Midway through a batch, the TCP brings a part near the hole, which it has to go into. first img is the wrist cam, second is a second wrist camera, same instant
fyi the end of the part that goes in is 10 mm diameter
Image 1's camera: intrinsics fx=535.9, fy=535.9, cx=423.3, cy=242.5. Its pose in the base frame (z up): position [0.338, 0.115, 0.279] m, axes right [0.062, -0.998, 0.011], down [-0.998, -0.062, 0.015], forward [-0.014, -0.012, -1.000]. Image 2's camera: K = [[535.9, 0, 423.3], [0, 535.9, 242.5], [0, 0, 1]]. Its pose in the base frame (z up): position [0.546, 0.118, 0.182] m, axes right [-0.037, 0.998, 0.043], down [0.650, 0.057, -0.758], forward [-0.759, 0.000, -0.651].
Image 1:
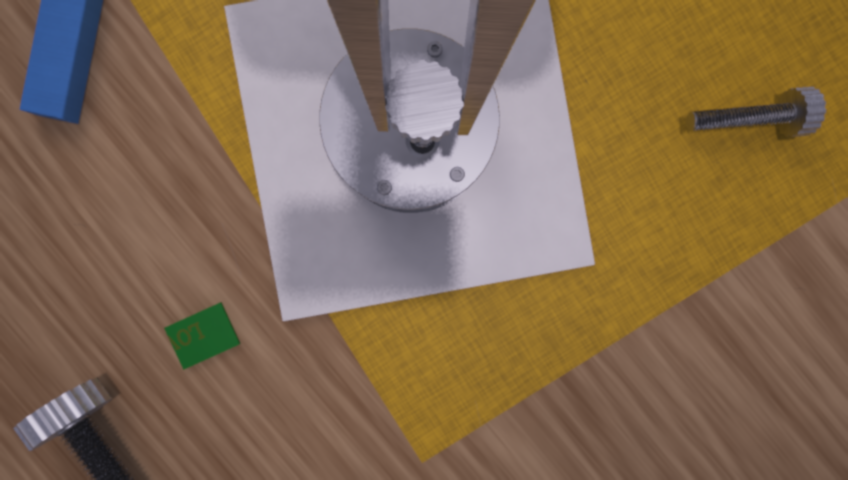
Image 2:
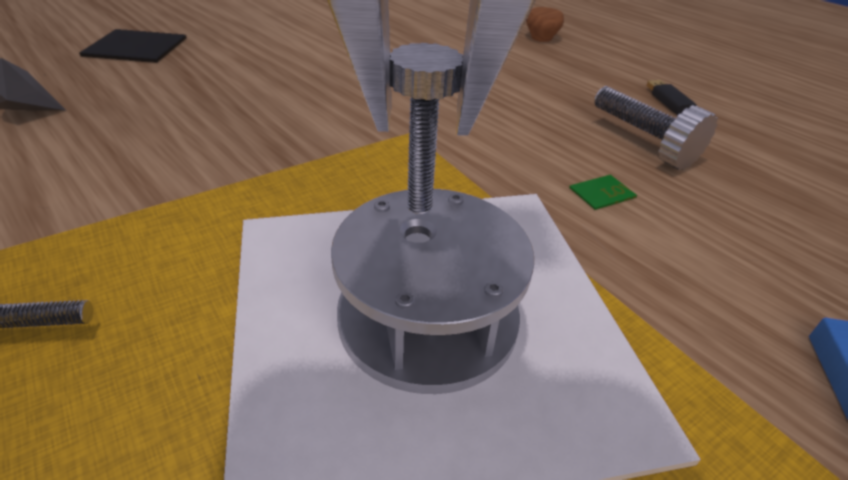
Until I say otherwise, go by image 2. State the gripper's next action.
It's lined up and straight, so push it straight in.
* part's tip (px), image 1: (422,135)
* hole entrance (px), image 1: (422,140)
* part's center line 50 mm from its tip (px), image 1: (423,107)
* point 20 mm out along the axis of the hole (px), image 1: (423,131)
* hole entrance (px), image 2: (418,230)
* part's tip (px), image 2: (419,207)
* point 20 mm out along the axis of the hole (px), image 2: (420,189)
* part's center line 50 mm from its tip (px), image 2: (425,84)
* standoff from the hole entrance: 11.7 mm
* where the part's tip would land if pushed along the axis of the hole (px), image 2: (418,230)
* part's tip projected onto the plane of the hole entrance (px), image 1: (422,140)
